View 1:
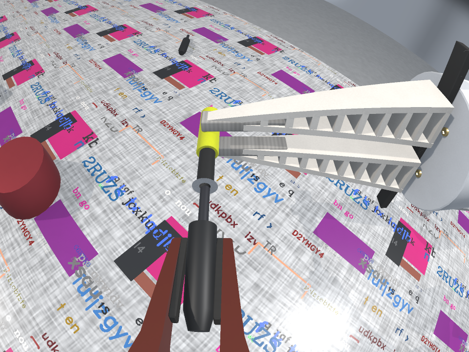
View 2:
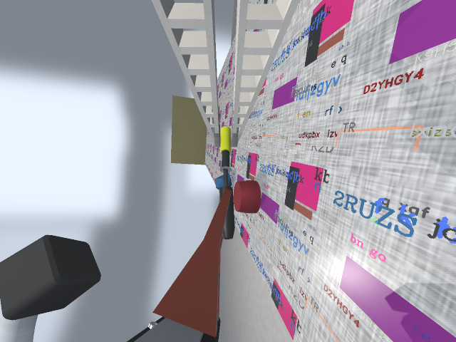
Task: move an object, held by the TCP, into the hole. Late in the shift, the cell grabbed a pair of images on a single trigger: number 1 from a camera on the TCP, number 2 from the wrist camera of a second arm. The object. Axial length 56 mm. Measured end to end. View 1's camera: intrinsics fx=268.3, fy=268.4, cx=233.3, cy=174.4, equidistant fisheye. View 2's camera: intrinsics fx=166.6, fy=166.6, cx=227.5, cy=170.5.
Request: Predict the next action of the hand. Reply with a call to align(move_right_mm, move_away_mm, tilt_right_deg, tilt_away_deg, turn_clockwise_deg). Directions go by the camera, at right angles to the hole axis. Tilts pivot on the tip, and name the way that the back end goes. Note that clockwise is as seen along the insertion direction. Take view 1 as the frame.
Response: align(-0.2, 0.1, 0, -2, 0)
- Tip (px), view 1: (205, 187)
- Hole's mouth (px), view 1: (204, 186)
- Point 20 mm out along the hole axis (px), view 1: (202, 229)
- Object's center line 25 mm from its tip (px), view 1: (202, 243)
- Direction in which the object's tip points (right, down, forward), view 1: [-0.01, -0.78, 0.62]
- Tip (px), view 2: (225, 170)
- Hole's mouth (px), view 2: (225, 169)
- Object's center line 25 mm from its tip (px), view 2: (226, 196)
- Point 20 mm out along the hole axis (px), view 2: (225, 190)
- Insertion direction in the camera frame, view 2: [-0.01, -0.85, 0.52]
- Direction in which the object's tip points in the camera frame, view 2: [-0.04, -0.85, 0.52]
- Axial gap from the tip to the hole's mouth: 1 mm
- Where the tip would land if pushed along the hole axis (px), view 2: (225, 169)
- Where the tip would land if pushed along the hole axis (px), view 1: (205, 186)

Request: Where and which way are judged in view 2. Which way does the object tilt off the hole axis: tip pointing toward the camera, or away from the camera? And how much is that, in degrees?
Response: 0°
